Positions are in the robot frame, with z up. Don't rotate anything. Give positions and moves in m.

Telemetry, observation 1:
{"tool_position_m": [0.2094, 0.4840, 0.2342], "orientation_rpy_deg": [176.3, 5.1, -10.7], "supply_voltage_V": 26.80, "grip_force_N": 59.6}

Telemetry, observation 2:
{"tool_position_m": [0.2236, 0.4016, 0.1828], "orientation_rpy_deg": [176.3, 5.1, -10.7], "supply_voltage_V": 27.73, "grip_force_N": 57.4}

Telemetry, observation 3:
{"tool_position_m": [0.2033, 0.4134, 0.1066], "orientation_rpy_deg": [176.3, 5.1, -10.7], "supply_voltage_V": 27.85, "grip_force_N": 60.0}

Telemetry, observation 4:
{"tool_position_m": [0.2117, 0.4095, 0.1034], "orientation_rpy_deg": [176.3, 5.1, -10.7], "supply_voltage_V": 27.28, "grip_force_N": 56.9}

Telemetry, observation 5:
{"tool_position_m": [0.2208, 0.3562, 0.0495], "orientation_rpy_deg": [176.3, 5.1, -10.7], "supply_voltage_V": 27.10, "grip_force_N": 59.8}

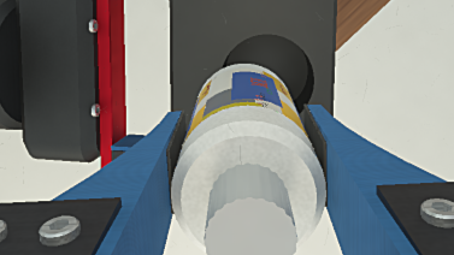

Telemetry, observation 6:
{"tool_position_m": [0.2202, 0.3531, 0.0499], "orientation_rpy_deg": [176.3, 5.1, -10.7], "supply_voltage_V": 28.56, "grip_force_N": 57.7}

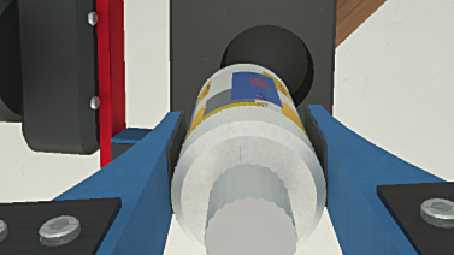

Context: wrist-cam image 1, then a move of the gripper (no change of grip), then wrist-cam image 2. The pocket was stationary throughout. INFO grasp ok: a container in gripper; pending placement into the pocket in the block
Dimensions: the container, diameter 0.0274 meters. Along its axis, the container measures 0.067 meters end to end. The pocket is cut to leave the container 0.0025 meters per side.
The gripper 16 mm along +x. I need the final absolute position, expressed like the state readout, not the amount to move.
[0.2362, 0.3531, 0.0499]

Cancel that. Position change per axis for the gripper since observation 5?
[-0.0006, -0.0031, 0.0004]
